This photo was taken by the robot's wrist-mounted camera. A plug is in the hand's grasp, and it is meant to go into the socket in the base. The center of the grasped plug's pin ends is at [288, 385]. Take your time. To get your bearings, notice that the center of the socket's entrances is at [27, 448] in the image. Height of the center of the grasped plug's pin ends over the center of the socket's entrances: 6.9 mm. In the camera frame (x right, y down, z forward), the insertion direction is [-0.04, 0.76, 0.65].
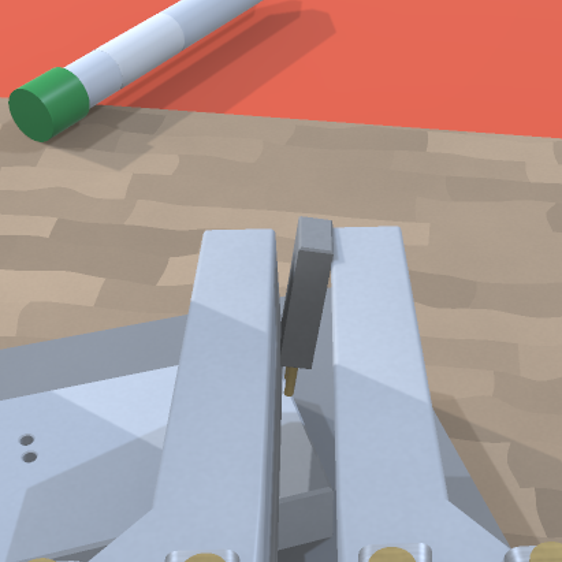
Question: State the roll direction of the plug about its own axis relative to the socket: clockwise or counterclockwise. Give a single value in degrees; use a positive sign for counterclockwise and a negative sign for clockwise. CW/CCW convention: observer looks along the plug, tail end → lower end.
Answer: -17
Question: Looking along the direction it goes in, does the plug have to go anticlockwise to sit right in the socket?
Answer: Yes
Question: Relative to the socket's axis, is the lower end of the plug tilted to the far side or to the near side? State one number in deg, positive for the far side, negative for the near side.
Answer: -1
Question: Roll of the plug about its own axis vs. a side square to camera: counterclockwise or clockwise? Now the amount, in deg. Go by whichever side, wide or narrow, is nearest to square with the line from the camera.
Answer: Counterclockwise, 6 degrees
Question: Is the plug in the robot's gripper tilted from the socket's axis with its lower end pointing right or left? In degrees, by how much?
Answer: Left, 9 degrees
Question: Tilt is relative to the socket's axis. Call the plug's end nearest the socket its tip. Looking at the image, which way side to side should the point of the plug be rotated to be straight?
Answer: Right
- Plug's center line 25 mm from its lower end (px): [315, 240]
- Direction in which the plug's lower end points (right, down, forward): [-0.19, 0.78, 0.59]
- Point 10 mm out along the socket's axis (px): [16, 396]
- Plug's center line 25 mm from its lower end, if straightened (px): [286, 243]
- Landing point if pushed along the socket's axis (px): [289, 420]
